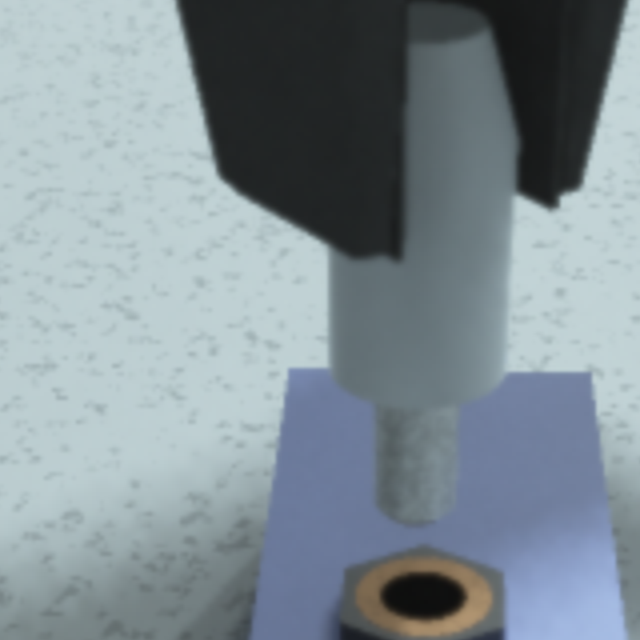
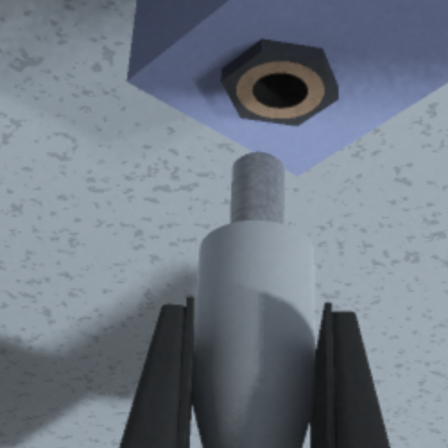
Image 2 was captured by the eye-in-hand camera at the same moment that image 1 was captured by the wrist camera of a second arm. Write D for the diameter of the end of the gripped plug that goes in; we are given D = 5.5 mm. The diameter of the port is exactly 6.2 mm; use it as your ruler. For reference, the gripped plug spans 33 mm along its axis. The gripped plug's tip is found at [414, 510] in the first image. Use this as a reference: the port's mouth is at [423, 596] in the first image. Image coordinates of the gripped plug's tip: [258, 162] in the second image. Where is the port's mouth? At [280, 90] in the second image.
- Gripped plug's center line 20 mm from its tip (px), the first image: [419, 236]
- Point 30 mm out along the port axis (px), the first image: [432, 201]
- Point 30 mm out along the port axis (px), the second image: [278, 339]
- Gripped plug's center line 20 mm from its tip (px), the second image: [254, 334]
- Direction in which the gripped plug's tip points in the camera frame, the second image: [0.01, -0.76, 0.65]
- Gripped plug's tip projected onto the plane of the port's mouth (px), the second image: [260, 98]
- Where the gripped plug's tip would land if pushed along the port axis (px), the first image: [412, 616]

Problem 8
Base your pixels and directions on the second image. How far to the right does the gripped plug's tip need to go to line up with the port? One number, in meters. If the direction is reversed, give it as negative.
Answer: 0.0022

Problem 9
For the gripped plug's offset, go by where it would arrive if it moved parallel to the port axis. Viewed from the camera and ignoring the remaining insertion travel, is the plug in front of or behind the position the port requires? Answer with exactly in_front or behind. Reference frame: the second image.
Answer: behind

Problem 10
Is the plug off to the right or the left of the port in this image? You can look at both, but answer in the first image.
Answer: The left

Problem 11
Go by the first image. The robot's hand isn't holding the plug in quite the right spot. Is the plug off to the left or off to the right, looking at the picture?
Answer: It's off to the left.
